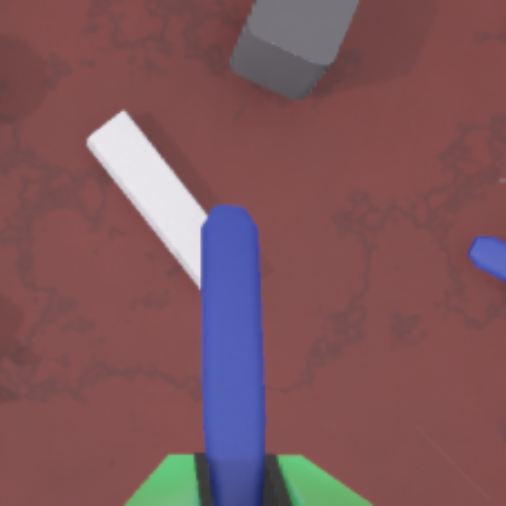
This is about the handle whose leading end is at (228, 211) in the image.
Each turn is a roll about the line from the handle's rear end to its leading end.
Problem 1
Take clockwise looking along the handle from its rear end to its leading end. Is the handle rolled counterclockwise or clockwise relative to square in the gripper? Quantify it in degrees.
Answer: clockwise, 7 degrees
